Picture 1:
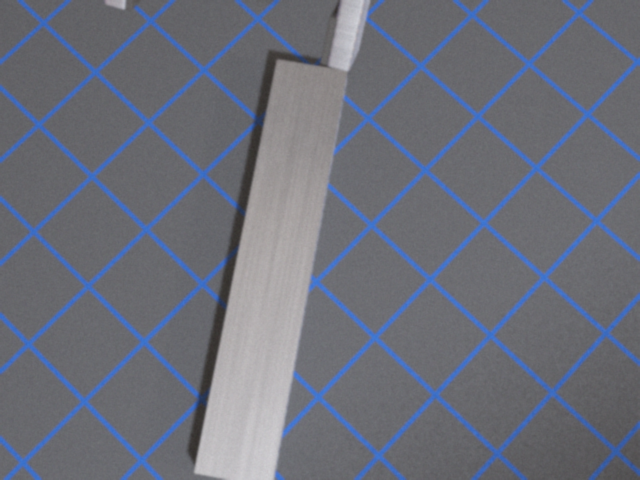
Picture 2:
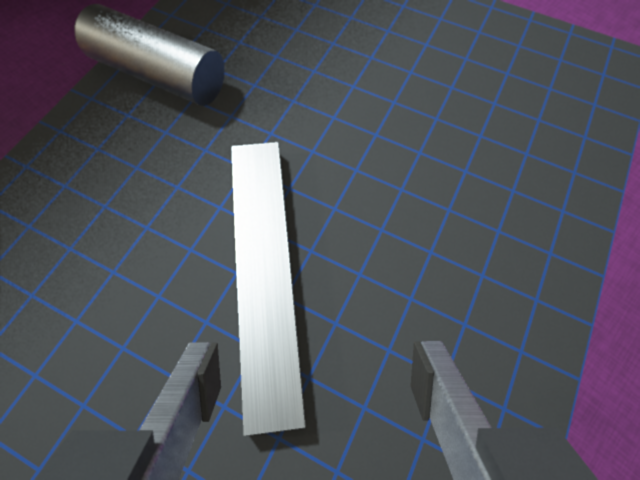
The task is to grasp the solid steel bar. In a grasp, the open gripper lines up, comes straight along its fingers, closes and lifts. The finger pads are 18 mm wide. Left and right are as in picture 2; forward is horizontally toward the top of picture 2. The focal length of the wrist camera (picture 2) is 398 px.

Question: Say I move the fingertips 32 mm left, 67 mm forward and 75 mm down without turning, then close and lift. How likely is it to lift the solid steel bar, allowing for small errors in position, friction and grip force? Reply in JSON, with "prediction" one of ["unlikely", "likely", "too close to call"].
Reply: {"prediction": "likely"}

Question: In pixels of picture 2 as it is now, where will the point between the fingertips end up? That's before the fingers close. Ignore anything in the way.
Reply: [262, 258]

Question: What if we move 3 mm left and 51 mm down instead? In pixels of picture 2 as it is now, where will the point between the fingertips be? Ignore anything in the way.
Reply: [309, 376]

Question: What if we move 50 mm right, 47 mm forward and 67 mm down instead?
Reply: [408, 288]

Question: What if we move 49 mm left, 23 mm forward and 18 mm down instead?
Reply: [195, 311]

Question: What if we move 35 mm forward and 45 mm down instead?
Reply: [316, 299]
